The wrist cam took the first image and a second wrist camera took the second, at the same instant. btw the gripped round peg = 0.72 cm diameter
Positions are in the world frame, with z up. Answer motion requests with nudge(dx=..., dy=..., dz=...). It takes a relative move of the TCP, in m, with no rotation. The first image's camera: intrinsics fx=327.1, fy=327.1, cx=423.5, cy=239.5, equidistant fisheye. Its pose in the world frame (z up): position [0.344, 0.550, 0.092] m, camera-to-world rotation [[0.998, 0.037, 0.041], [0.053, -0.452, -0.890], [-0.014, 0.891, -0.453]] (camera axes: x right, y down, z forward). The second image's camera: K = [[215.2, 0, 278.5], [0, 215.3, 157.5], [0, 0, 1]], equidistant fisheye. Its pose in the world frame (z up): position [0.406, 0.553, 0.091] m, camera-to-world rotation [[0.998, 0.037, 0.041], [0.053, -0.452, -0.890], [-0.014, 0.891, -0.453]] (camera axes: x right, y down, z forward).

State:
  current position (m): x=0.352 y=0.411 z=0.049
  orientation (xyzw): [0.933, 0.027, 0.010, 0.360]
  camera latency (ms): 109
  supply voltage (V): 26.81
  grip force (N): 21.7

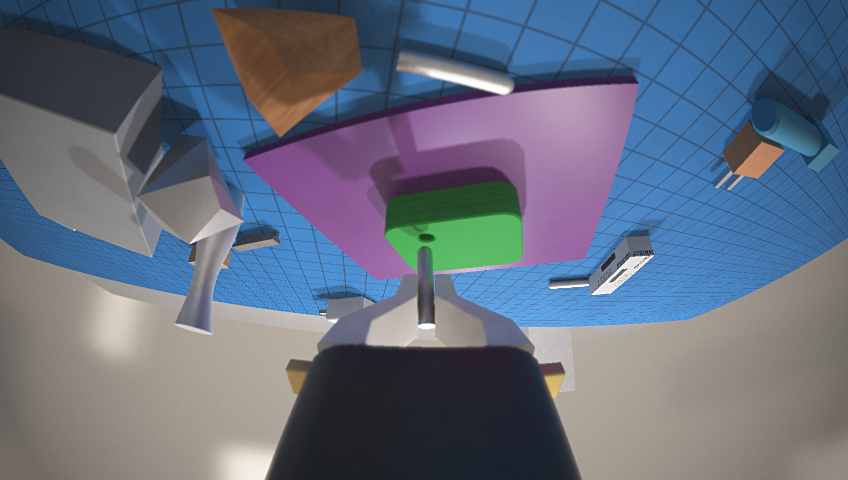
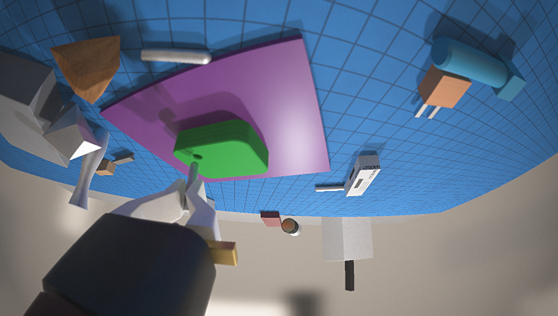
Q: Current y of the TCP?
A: 0.411 m

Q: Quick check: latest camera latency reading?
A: 109 ms

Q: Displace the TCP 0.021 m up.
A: nudge(dx=0.000, dy=0.000, dz=0.021)
